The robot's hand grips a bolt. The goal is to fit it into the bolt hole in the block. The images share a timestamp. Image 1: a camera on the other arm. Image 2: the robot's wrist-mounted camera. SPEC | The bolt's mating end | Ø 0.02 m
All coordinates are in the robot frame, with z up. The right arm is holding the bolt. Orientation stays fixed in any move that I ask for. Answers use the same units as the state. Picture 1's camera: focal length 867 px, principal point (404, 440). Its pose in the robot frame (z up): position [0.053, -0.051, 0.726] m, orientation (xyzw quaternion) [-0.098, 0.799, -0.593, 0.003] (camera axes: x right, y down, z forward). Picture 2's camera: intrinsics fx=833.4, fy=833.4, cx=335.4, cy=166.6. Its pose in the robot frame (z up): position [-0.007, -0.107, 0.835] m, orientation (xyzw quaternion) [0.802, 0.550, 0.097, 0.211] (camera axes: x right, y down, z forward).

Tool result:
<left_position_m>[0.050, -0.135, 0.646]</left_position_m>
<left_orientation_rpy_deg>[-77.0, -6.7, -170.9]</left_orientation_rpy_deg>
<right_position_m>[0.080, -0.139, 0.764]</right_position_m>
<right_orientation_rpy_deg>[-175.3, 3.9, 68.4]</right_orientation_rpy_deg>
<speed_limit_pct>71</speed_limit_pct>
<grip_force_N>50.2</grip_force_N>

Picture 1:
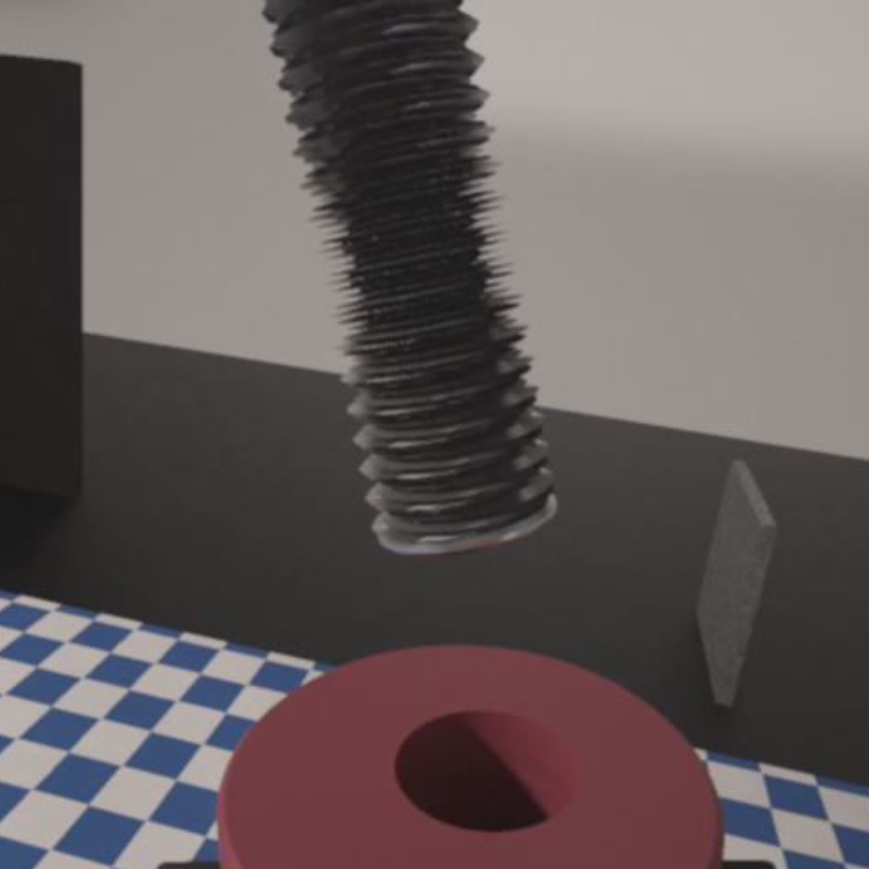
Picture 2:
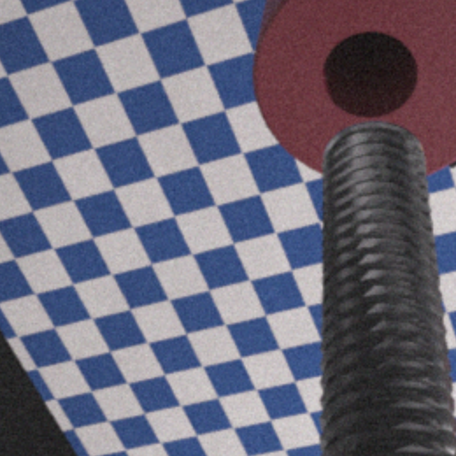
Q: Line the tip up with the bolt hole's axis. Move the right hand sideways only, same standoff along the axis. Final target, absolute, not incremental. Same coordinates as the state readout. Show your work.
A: Now at [0.080, -0.139, 0.764]
Move by [-0.003, 0.001, 0.000]
x: 0.080 - 0.003 = 0.077
y: -0.139 + 0.001 = -0.138
z: 0.764 + 0.000 = 0.764
Final answer: [0.077, -0.138, 0.764]
